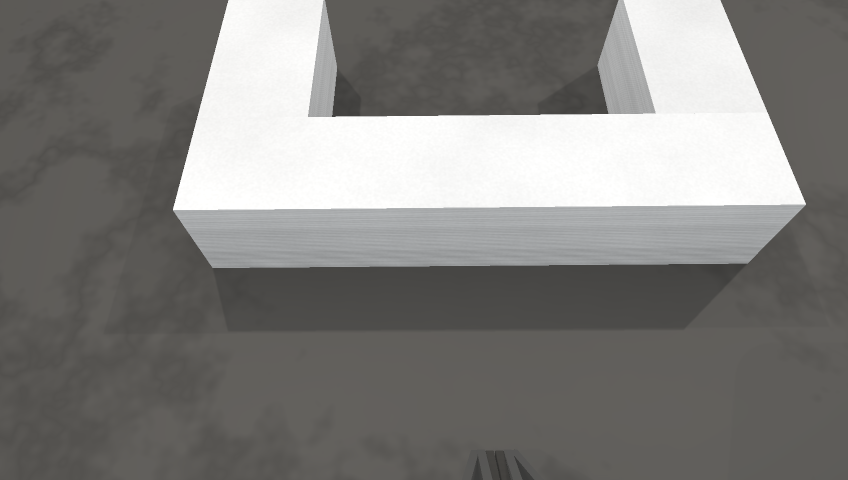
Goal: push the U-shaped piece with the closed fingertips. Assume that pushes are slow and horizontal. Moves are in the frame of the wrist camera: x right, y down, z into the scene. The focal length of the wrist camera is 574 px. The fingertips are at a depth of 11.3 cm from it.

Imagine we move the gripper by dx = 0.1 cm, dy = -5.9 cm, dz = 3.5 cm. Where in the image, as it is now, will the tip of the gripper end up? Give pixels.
(482, 188)

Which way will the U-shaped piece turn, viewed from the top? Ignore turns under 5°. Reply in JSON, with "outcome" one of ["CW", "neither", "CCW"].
{"outcome": "neither"}
